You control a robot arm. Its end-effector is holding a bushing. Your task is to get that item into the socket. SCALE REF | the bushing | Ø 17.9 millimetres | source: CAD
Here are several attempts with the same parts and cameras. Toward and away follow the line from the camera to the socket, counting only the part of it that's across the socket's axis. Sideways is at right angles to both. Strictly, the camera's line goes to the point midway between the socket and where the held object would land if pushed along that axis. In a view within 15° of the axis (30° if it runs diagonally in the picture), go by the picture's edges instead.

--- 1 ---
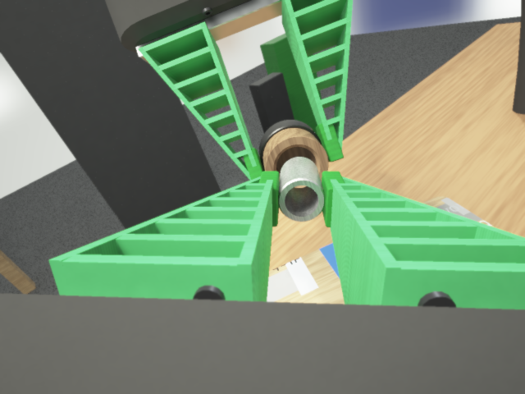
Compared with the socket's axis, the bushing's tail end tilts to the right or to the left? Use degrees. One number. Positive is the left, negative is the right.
6

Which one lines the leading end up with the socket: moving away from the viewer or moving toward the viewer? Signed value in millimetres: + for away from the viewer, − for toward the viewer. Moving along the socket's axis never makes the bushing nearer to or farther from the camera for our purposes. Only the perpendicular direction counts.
2.4
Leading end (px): (299, 175)

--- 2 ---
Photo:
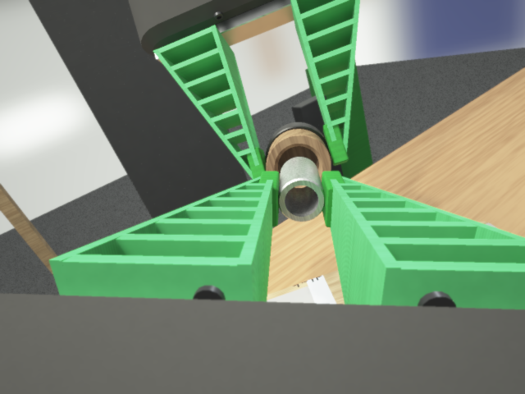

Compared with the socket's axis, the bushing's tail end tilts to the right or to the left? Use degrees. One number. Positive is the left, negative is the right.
0

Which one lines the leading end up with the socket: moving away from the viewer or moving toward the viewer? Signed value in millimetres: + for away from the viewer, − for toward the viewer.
0.0
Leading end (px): (299, 175)

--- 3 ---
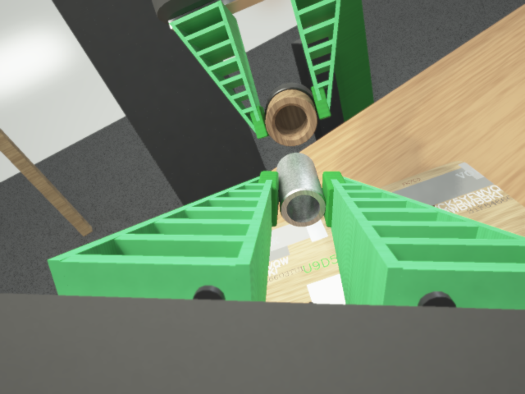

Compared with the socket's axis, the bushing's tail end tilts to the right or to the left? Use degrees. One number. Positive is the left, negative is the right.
-4

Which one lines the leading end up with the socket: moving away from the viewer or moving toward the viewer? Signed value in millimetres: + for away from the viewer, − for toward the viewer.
0.2
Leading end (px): (295, 170)

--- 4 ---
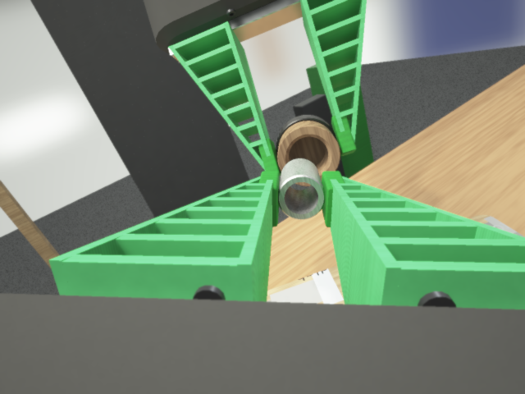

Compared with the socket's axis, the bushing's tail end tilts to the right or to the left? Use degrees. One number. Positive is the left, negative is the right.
0

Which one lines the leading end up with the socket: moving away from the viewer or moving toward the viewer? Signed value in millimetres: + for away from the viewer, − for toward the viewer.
-2.9
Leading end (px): (299, 177)
